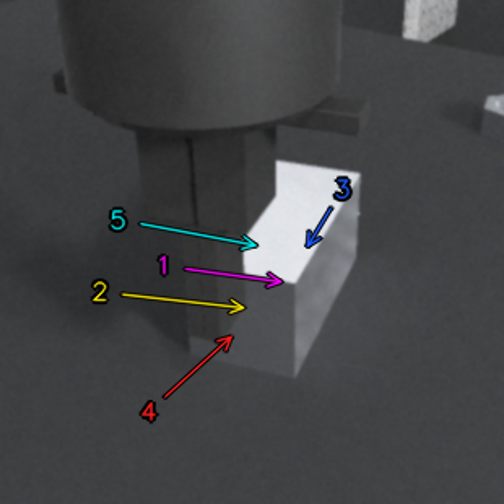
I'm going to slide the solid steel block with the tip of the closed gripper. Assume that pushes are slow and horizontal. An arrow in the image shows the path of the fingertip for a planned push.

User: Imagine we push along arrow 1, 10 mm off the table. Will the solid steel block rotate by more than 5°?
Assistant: No
